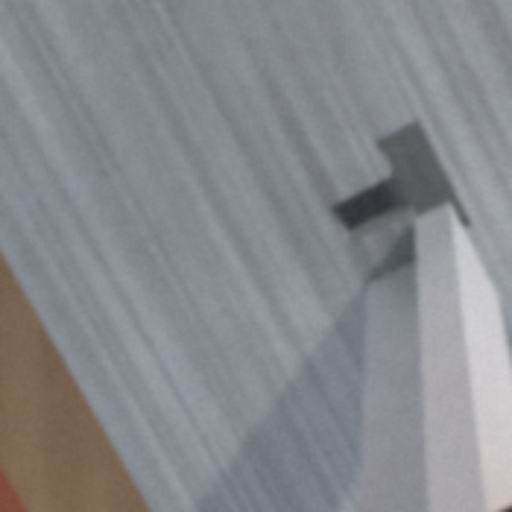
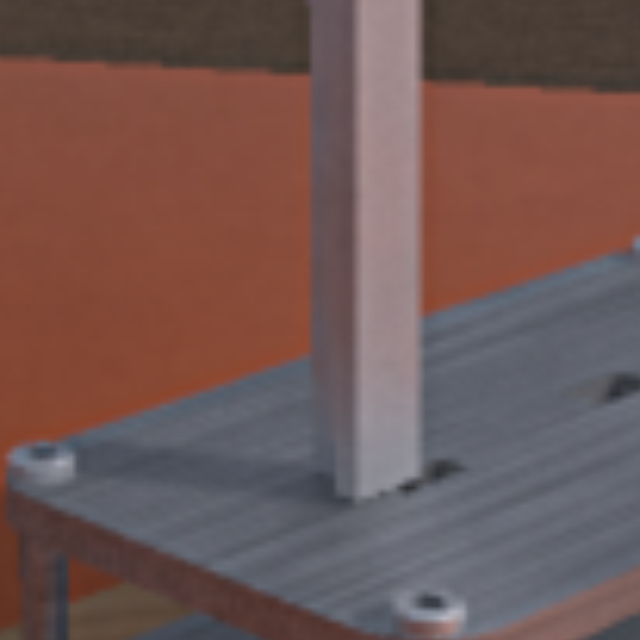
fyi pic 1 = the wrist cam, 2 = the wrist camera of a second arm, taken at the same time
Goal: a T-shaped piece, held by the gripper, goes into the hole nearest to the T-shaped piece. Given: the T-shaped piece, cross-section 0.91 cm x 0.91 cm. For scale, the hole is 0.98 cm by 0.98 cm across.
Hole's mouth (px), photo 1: (391, 199)
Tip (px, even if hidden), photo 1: (424, 272)
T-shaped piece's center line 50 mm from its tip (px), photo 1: (437, 489)
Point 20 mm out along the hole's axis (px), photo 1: (396, 258)
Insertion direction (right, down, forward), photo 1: [0.03, -0.30, 0.95]
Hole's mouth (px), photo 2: (402, 468)
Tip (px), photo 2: (355, 482)
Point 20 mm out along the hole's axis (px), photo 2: (405, 282)
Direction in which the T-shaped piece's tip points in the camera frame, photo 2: [0.04, 0.95, 0.30]
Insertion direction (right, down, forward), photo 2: [0.02, 0.95, 0.31]
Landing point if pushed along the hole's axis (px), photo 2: (355, 484)
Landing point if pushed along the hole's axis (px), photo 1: (424, 272)

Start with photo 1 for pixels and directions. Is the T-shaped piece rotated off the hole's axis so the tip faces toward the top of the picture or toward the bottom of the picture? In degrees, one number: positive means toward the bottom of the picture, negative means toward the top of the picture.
-1

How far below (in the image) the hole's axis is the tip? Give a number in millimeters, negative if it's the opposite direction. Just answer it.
6.1

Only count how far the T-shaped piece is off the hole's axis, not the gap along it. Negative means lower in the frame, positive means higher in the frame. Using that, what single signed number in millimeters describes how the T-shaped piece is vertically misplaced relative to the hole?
-6.1 mm

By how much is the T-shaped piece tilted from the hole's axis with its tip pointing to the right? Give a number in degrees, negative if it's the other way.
1

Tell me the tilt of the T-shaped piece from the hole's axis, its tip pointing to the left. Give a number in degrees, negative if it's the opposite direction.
-1

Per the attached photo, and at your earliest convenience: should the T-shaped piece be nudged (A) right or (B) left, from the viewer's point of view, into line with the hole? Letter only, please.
B

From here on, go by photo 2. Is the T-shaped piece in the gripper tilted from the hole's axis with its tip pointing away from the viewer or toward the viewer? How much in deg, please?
Toward, 1 degree
